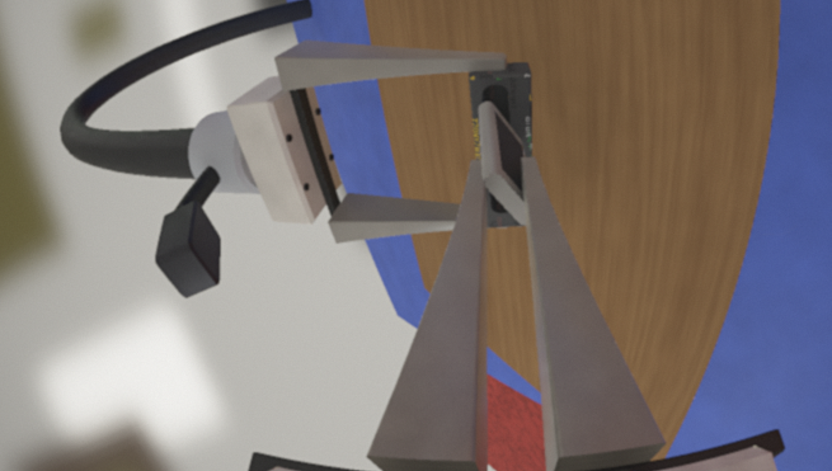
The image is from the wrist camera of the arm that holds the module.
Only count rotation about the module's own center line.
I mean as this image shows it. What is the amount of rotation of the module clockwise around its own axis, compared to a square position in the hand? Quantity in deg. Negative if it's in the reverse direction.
-29.9
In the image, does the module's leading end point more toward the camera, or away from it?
away
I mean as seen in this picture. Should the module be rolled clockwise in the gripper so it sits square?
yes
